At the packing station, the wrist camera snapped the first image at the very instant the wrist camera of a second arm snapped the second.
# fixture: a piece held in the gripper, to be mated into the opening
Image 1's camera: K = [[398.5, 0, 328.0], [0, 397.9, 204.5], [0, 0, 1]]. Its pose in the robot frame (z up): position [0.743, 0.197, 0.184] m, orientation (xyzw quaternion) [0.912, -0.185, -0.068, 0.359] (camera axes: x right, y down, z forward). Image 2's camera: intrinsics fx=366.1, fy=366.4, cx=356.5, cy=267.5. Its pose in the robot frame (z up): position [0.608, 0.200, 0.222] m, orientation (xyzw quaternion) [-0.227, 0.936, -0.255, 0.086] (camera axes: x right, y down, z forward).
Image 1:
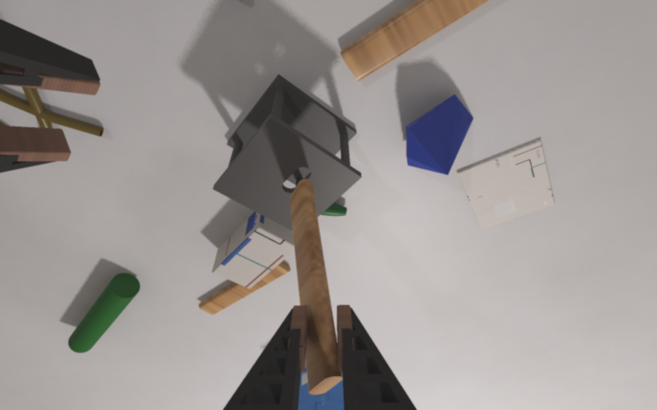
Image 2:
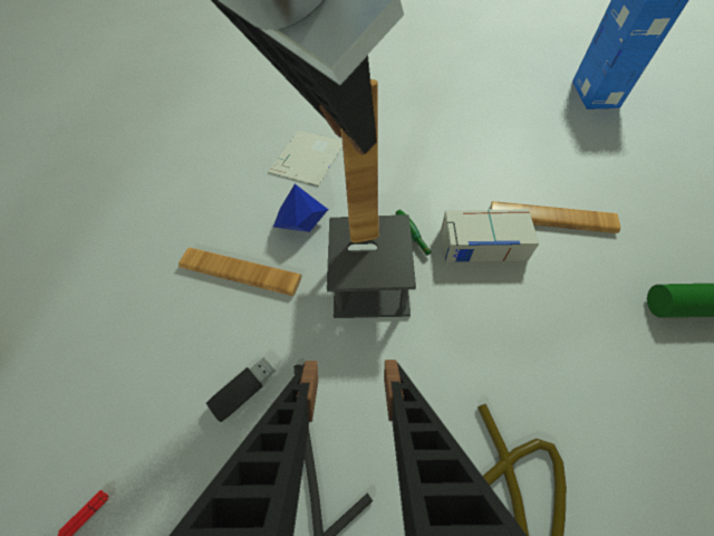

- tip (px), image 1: (300, 191)
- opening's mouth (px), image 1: (296, 180)
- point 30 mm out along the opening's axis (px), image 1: (293, 220)
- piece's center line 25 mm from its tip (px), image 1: (305, 228)
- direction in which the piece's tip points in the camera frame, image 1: [-0.14, -0.74, 0.65]
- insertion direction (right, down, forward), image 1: [-0.01, -0.68, 0.73]
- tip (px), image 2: (364, 237)
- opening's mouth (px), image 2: (362, 246)
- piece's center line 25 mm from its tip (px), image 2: (363, 207)
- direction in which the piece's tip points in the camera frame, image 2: [0.05, 0.65, 0.76]
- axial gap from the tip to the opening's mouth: 4.5 mm
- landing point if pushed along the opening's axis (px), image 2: (364, 241)
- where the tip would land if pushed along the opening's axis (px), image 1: (301, 185)

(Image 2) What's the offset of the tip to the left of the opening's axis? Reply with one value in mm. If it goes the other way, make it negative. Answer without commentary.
-1.6

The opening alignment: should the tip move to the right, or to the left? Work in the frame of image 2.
left

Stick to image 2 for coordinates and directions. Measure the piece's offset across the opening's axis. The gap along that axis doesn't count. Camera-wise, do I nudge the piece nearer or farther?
nearer

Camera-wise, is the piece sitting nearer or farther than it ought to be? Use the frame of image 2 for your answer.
farther

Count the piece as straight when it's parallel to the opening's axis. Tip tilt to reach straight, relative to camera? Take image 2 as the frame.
9° away from the camera.

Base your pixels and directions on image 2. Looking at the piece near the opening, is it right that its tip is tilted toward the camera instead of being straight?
Yes

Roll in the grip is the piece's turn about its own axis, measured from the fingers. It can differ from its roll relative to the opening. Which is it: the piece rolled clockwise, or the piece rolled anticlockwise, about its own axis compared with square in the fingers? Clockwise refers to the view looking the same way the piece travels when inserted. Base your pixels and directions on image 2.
clockwise

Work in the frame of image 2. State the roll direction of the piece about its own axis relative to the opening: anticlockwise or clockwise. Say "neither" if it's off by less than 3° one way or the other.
anticlockwise

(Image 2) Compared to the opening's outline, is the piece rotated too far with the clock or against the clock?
against

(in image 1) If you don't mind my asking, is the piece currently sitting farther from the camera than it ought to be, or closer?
farther

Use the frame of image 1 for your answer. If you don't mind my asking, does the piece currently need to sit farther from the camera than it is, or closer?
closer

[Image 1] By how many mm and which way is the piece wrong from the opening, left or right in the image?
2.6 mm right
